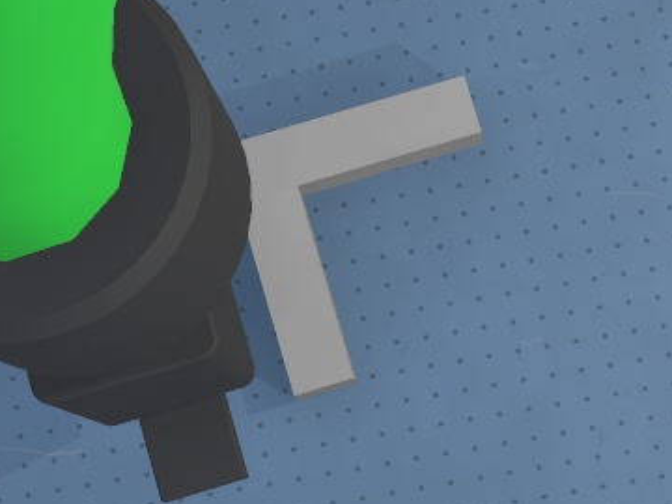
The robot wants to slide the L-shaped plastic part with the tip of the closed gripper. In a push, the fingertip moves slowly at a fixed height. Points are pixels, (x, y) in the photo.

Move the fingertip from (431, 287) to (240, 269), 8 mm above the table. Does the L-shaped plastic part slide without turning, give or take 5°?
No
